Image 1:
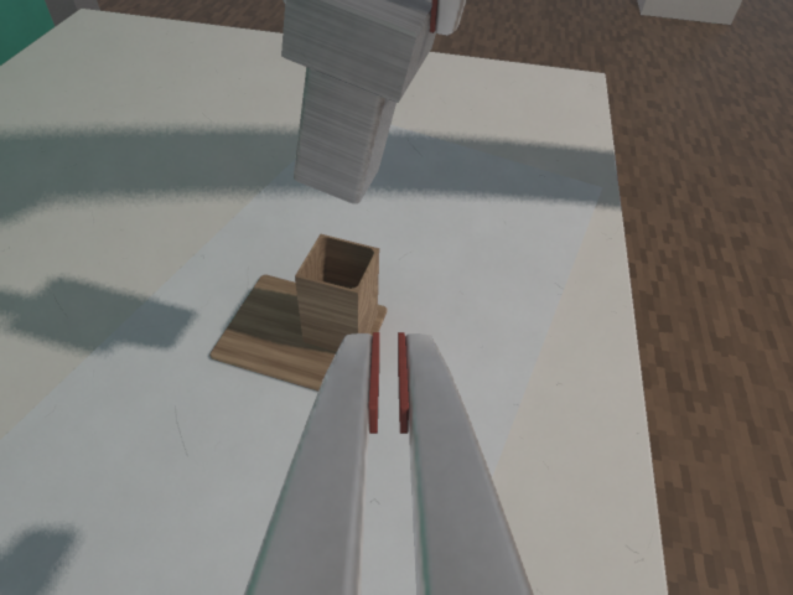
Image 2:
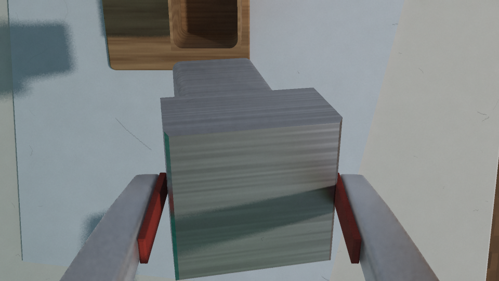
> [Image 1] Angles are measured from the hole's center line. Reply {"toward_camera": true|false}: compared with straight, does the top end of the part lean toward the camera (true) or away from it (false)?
{"toward_camera": true}
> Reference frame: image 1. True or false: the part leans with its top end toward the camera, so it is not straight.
True
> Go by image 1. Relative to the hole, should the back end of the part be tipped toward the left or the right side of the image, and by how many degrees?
Toward the left side, 11 degrees
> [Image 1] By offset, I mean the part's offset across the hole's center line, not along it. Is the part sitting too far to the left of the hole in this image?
No
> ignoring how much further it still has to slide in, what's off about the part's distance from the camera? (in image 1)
it's too close
